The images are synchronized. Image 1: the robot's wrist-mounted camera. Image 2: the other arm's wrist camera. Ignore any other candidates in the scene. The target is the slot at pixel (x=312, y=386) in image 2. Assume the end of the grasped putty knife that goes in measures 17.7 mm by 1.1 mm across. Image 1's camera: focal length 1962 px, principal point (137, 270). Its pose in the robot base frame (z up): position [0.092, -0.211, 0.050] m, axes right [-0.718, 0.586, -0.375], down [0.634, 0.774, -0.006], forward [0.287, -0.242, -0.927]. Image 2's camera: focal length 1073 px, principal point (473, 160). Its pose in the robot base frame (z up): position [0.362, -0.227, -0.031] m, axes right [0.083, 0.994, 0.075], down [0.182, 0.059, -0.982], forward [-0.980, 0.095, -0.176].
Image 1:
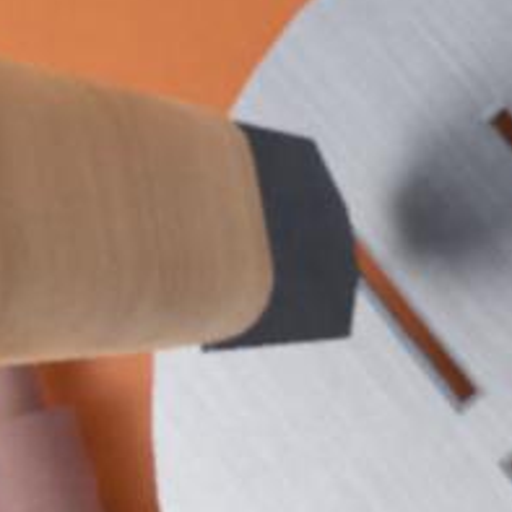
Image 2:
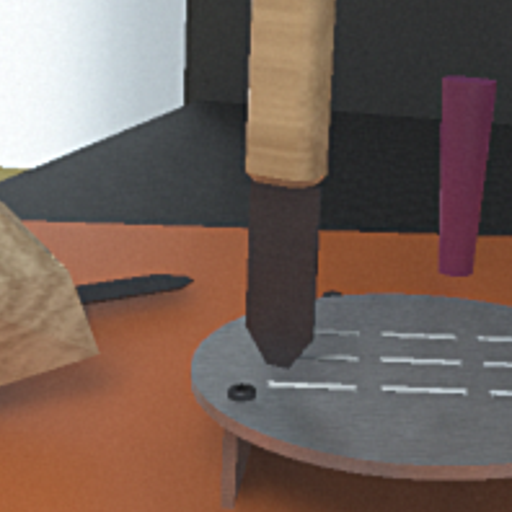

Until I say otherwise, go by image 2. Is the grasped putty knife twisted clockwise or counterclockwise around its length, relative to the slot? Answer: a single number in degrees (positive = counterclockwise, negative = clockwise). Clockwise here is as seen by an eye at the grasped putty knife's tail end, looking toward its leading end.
-28.4
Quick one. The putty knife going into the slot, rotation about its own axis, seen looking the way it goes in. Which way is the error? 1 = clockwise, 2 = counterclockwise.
1
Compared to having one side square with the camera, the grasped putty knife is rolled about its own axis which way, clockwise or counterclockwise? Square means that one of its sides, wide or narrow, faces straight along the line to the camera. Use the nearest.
Clockwise
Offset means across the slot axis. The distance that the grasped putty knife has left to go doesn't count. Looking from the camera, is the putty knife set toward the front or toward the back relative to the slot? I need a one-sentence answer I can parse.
It is set toward the back.
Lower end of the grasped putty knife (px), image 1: (351, 240)
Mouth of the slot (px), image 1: (405, 318)
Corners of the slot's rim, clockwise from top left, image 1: (335, 247), (351, 234), (477, 391), (460, 405)
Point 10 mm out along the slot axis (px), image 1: (376, 320)
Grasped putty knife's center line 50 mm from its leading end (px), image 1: (148, 226)
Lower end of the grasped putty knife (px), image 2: (277, 366)
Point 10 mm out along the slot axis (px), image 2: (314, 344)
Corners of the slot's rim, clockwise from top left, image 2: (270, 383), (353, 386), (353, 389), (270, 386)
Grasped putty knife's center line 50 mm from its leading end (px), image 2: (287, 149)
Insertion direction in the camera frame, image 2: [-0.07, 0.98, 0.18]
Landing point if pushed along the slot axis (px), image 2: (276, 382)
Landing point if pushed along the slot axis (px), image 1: (363, 241)
